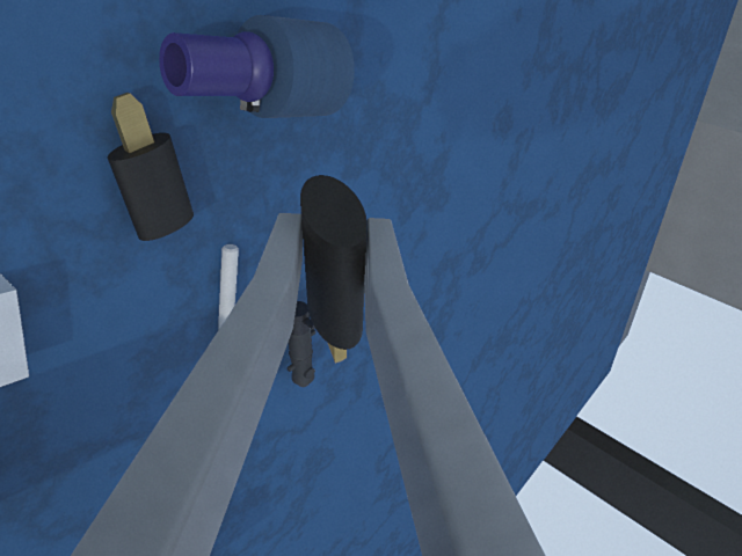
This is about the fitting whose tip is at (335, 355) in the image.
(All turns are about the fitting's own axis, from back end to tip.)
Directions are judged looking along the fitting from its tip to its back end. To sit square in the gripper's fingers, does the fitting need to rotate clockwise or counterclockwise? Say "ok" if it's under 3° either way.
counterclockwise
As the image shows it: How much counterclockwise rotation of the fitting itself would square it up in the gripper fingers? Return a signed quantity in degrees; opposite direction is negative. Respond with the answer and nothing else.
-20
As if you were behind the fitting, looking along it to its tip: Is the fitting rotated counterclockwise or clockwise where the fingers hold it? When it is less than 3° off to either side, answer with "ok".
counterclockwise
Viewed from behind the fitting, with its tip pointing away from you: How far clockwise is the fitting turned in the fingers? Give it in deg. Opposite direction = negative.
-20
